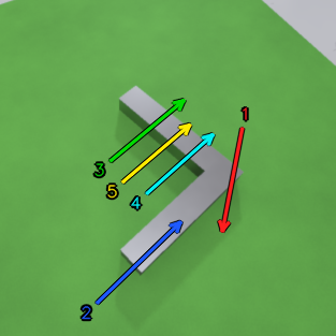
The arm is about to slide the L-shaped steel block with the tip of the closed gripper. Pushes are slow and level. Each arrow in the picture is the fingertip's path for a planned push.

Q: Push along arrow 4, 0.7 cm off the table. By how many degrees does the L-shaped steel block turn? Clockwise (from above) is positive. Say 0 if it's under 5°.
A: 0
